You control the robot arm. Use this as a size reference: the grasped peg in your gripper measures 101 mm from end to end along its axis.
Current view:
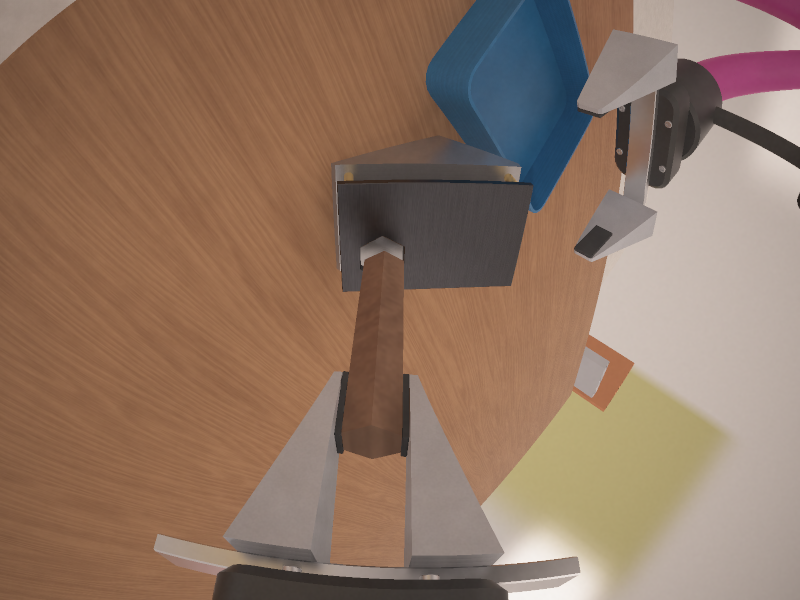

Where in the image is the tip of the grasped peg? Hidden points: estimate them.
(384, 269)

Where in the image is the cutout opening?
(382, 258)

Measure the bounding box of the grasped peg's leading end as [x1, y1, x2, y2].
[364, 251, 403, 286]

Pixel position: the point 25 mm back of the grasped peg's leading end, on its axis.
(381, 300)

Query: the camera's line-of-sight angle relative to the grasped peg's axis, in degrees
35

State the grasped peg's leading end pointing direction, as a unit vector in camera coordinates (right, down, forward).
[0.03, -0.63, 0.77]

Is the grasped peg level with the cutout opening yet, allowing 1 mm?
no

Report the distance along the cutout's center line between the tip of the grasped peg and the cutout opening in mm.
9.9 mm

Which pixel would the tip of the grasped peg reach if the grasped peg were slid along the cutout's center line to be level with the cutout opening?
(382, 258)

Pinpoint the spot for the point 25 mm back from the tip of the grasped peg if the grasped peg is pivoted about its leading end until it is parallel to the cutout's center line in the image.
(388, 300)

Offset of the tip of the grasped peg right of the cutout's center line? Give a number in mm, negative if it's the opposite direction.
0.2

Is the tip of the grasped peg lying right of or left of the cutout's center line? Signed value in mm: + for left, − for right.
-0.2

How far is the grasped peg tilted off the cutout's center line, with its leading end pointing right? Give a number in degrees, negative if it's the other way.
7

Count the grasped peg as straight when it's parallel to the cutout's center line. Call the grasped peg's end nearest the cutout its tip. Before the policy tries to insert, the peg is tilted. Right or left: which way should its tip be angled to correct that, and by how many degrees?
Left, 7 degrees

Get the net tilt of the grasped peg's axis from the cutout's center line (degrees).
7
